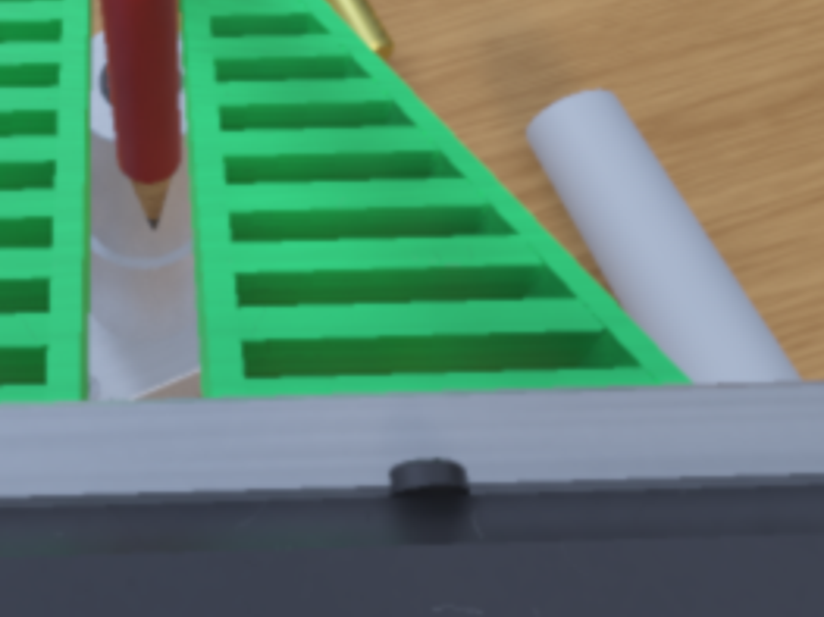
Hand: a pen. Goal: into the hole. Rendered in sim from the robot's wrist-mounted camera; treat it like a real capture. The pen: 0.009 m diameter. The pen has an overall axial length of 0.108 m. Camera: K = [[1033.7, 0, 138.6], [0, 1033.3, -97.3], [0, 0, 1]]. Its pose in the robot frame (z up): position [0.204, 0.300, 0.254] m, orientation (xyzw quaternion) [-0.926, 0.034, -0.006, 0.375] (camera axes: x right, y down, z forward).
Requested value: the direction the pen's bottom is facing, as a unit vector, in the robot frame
[0.03, -0.03, -1.00]

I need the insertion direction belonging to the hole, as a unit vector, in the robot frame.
[0.00, 0.00, -1.00]

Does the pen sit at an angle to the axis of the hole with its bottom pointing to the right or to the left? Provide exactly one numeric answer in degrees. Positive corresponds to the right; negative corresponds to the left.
2

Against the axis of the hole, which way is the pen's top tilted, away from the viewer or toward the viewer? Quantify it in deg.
away, 2°

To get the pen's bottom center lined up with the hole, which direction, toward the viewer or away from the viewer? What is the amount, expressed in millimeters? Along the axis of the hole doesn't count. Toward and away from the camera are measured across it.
away, 34 mm

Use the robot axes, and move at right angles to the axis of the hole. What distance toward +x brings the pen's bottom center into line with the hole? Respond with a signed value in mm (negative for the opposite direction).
0

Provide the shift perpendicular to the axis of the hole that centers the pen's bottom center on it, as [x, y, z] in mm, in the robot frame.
[0.2, 33.9, 0.0]
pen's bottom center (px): [154, 227]
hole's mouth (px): [140, 80]
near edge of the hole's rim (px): [141, 116]
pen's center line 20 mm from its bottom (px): [149, 154]
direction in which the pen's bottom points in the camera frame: [0.04, 0.72, 0.70]
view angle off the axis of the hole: 34°
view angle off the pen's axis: 28°
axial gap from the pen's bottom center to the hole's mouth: 11 mm
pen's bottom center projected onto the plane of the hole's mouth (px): [154, 260]
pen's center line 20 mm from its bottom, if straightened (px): [153, 158]
